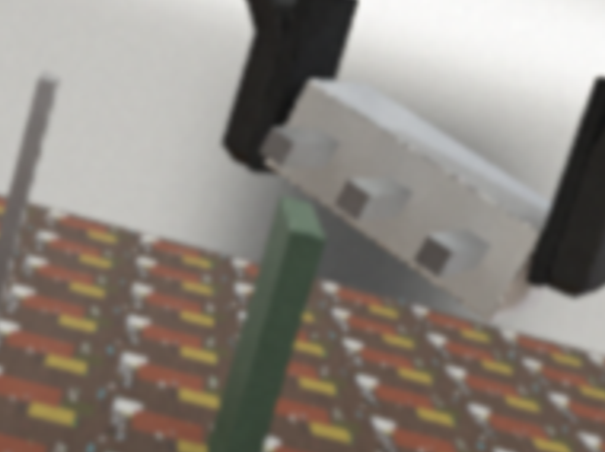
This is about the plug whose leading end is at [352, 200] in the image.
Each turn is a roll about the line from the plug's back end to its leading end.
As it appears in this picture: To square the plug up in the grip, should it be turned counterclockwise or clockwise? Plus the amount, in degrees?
13° counterclockwise
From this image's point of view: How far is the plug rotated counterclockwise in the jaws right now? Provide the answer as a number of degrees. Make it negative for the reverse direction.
-13
